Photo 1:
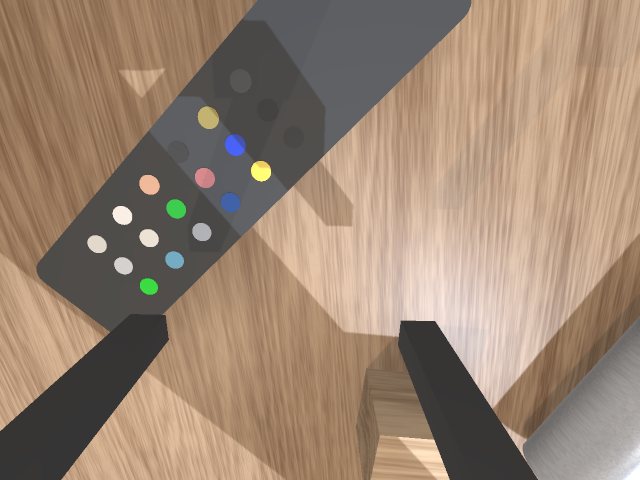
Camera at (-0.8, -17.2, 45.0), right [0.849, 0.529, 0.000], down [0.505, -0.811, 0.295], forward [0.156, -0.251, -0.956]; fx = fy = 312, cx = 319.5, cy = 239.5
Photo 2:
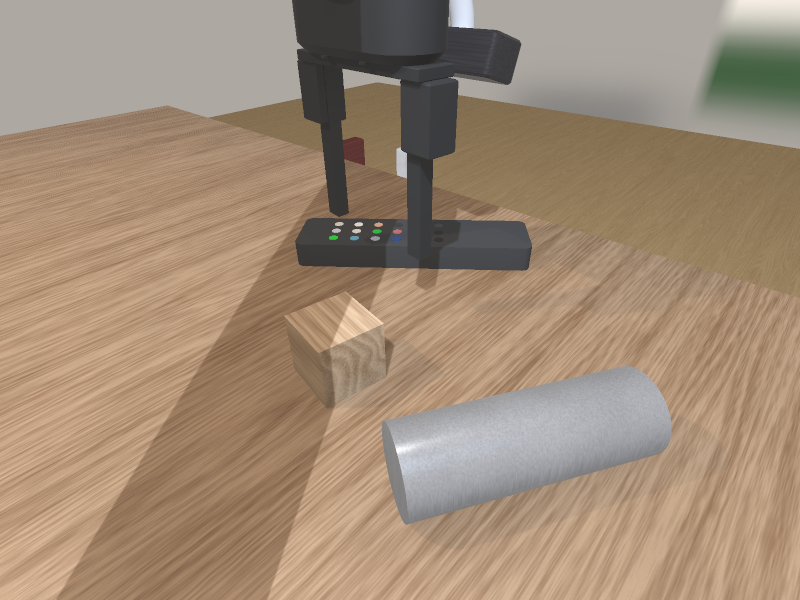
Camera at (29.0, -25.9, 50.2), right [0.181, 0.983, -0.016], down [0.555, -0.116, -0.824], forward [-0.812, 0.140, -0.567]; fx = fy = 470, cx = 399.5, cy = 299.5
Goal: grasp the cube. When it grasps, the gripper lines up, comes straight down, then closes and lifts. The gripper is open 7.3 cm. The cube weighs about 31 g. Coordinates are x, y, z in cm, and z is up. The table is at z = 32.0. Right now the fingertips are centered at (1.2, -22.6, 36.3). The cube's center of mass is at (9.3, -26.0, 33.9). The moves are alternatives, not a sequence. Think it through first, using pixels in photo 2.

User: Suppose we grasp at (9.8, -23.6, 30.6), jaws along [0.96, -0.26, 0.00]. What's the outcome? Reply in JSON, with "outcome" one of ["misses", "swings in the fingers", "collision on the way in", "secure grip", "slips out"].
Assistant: Open fingertips: (375, 443) and (390, 350)
Their height above the table: -1.4 cm
Way in: a finger hits the table at (380, 427).
Answer: {"outcome": "collision on the way in"}

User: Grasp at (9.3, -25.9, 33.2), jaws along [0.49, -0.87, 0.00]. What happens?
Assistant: Open fingertips: (278, 387) and (390, 329)
Their height above the table: 1.2 cm
Way in: clear.
The fingers overlap it by 2.5 cm from their tips.
Width at the pads: 3.7 cm
Once gripped, the pads press on it head-on.
Weight: about 31 g
Center of mass: (336, 347), 0.1 cm horizontally from the middle of where it's gripped
The pads can hold that.
Answer: It's held firmly, and lifts cleanly.

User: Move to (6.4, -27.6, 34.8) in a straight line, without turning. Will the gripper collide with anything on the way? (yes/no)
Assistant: Path of the gripper's tip: (375, 233) to (302, 305)
Height above the table: 4.3 cm to 2.8 cm
After 5.0 cm, a finger hits the cube at (358, 302).
Answer: yes
